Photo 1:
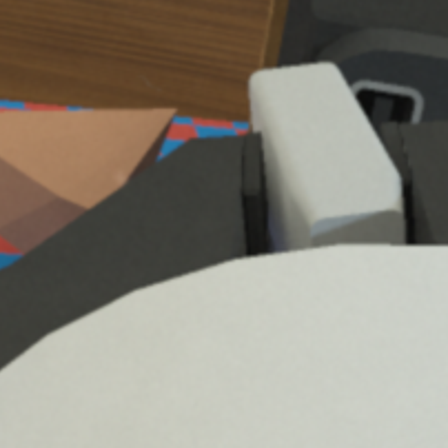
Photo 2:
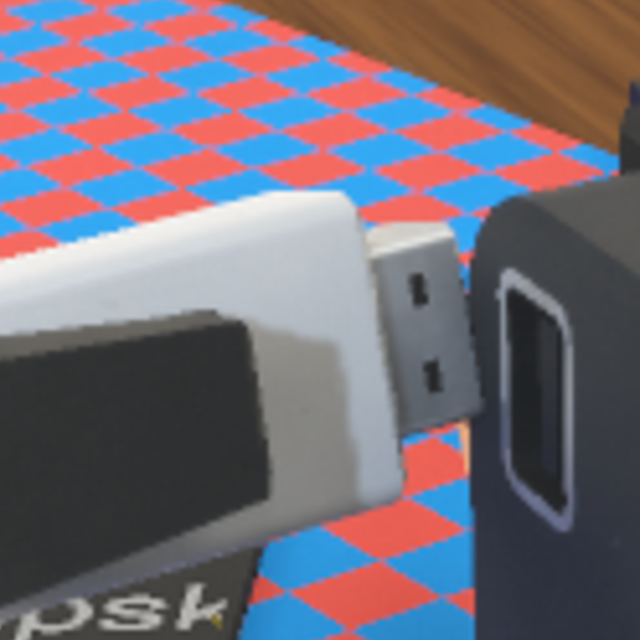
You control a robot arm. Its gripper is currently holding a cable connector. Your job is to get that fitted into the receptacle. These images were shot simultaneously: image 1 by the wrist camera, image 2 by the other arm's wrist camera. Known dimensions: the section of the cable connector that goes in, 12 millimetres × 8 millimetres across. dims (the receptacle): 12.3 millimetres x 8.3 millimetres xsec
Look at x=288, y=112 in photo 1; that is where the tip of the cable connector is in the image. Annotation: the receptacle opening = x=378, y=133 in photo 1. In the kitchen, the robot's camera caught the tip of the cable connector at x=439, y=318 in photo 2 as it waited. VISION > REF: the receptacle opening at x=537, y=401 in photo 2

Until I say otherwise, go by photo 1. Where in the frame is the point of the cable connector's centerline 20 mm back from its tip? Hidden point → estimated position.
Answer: x=315, y=173
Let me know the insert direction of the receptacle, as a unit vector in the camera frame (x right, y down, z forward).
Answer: [0.04, -0.29, 0.95]
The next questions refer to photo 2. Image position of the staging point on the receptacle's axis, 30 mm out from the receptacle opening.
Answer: x=66, y=500
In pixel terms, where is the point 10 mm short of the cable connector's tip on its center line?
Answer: x=303, y=356
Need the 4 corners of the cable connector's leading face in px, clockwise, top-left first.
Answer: x=392, y=220, x=456, y=221, x=487, y=417, x=424, y=409
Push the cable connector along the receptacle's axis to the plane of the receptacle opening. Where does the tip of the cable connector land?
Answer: x=453, y=315
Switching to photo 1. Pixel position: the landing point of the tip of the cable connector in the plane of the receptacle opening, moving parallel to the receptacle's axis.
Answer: x=288, y=110
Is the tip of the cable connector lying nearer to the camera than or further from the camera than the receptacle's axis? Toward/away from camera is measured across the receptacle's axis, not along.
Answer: Nearer
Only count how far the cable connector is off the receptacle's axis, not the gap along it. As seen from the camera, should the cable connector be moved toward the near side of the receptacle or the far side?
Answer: far
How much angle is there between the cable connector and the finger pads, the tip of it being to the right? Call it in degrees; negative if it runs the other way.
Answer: -8
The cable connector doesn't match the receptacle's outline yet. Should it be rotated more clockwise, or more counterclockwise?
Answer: It should be rotated more clockwise.
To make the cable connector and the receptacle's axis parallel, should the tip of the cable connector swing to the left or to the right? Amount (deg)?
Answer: 8 degrees right
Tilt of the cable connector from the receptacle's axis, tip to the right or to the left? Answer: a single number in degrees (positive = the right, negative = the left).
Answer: -8
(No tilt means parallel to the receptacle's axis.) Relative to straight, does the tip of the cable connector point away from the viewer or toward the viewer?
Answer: toward
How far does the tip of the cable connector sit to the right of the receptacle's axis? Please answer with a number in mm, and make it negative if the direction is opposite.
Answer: -11.8
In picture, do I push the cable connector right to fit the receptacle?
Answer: Yes
